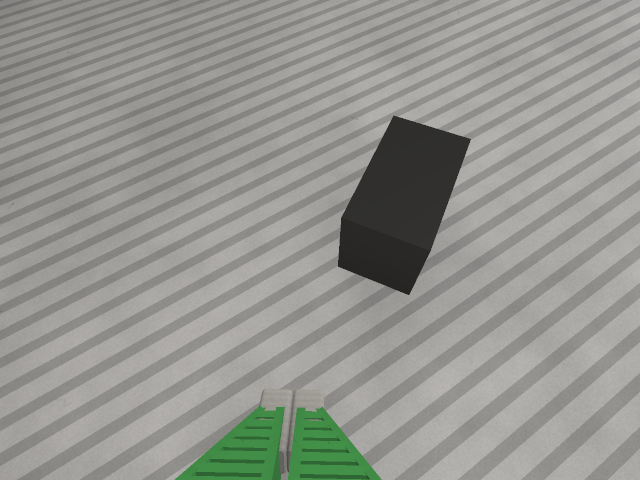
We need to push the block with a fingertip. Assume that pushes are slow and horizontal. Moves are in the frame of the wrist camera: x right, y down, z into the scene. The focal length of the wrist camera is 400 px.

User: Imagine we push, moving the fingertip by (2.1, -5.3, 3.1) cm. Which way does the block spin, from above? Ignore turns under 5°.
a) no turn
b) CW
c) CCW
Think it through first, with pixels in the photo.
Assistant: The push goes from (293, 400) to (350, 236).
In the photo, it goes mostly up.
The center of mass is at (401, 205).
The push's line passes left of the center of mass.
Pushing up, left of the center of mass, turns it clockwise.
Answer: b

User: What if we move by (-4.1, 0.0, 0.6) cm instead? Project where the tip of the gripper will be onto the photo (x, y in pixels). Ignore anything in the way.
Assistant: (174, 392)

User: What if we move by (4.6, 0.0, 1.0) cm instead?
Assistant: (427, 389)

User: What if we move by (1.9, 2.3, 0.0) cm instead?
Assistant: (351, 472)

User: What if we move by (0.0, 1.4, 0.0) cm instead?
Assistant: (293, 442)
